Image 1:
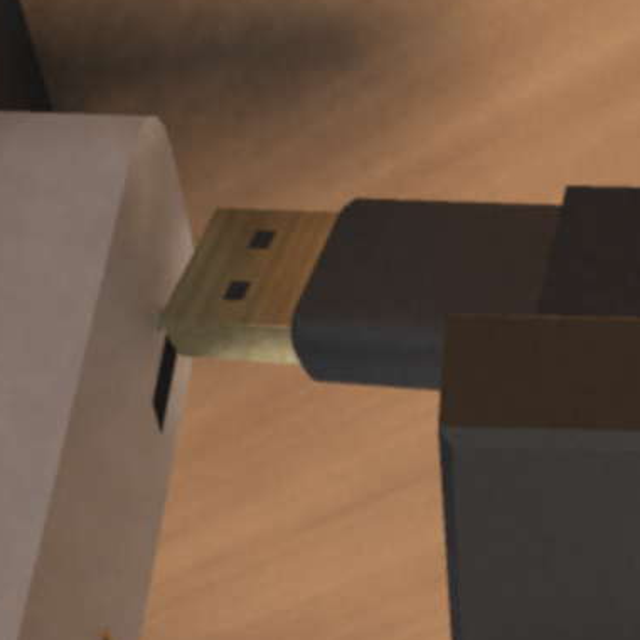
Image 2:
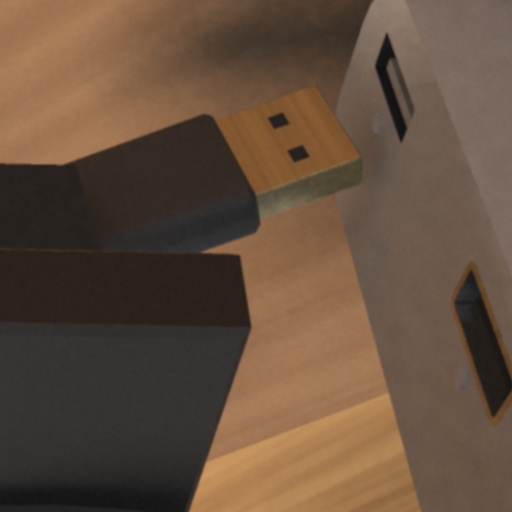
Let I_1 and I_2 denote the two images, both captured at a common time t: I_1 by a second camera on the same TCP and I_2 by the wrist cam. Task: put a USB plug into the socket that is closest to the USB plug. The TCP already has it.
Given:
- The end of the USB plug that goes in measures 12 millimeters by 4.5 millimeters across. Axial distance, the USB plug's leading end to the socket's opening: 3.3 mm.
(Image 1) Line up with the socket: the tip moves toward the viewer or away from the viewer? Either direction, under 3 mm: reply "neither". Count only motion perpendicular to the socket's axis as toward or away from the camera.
away
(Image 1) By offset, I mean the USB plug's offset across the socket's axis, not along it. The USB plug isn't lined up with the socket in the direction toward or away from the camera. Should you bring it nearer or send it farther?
Farther
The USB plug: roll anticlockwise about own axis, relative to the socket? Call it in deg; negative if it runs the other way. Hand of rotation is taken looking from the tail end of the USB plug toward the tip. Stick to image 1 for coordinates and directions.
-2
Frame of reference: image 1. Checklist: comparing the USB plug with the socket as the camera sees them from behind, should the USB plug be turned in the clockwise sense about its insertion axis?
No
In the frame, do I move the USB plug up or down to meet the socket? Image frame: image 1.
down
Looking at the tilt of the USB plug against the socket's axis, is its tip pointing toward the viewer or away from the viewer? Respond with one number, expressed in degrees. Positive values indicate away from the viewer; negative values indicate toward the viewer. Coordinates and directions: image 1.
20
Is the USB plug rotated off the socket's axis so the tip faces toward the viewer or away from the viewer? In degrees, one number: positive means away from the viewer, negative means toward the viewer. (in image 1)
20
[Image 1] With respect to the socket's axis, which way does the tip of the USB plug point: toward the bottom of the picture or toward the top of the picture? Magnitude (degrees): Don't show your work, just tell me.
1 degree up
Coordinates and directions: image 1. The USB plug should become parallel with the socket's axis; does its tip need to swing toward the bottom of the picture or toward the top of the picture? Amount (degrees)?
1 degree down
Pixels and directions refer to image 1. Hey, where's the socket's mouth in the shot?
(169, 358)
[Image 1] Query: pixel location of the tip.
(197, 280)
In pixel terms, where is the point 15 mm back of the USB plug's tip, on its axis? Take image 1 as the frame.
(367, 289)
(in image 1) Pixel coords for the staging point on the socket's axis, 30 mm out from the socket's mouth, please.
(534, 370)
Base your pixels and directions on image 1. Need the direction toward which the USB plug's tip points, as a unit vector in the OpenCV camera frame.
[-0.93, -0.05, 0.36]
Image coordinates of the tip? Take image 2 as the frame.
(338, 132)
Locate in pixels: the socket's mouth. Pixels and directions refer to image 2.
(393, 86)
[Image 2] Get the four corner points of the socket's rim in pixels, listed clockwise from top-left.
(386, 30), (415, 109), (401, 145), (374, 65)
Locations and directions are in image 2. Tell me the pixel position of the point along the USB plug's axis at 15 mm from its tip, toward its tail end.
(208, 179)
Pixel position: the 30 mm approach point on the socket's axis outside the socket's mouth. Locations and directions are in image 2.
(101, 83)
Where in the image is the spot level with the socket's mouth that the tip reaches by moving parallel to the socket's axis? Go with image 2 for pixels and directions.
(368, 133)
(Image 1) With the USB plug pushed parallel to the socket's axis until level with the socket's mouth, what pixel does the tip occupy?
(156, 279)
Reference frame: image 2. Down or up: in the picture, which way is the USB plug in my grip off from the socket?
down
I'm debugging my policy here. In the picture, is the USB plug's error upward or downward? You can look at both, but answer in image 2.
Downward
